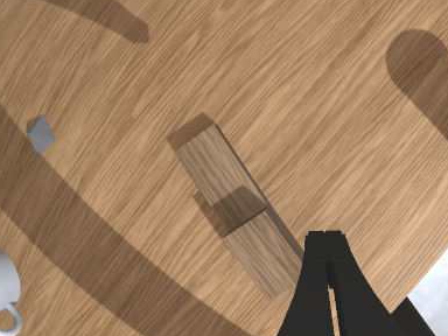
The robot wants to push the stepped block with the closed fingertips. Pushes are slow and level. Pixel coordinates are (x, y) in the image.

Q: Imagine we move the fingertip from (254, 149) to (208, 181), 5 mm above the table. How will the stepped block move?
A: It slides, and turns counterclockwise by about 30° (seen from above).
